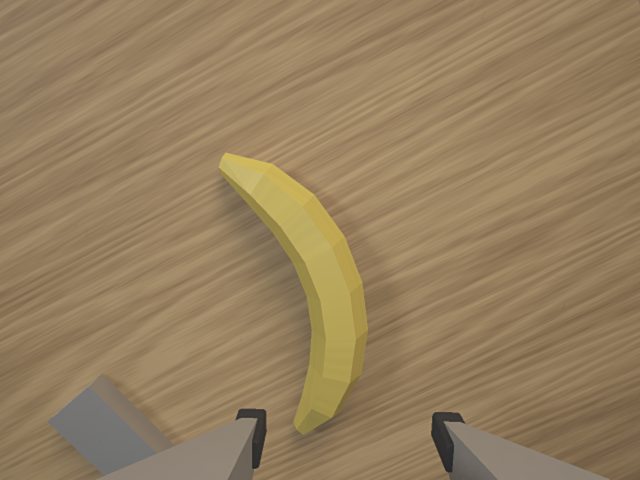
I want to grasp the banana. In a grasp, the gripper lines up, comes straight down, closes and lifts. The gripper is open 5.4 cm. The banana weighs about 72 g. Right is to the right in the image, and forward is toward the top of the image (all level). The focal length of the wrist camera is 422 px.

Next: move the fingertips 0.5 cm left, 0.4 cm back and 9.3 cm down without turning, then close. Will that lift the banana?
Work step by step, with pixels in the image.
Open fingertips: (279, 327) and (378, 329)
Their height above the table: 0.6 cm
Way in: clear.
The fingers overlap it by 2.0 cm from their tips.
Width at the pads: 3.0 cm
Once gripped, the pads press on it head-on.
Weight: about 72 g
Center of mass: (316, 293), 2.4 cm horizontally from the middle of where it's gripped
The pads can hold that.
Answer: Yes

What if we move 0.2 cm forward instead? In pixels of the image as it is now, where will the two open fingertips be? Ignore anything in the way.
(266, 415) and (431, 418)

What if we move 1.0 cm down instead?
(270, 403) and (424, 406)

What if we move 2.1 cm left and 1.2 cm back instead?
(203, 454) and (365, 457)

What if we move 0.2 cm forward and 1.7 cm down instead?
(272, 388) and (419, 390)

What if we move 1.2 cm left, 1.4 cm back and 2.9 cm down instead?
(248, 409) and (382, 411)

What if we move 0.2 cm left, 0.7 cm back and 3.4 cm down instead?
(273, 387) and (405, 389)

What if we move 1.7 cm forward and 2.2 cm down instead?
(273, 343) and (418, 346)
